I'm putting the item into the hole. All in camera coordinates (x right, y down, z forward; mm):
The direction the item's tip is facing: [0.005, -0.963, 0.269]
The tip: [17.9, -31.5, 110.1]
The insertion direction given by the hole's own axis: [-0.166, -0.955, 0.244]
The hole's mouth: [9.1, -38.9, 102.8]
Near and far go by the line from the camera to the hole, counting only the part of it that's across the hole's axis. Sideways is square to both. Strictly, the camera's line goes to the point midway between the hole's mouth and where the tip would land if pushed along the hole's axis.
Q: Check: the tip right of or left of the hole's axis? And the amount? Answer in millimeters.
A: right, 5.4 mm
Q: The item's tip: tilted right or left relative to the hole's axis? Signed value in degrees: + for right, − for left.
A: 9
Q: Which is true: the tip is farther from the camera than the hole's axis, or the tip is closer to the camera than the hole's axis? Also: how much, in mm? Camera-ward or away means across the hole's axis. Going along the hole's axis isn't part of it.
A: farther, 10.5 mm
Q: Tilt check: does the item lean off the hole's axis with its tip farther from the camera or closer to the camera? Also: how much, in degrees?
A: farther, 4°
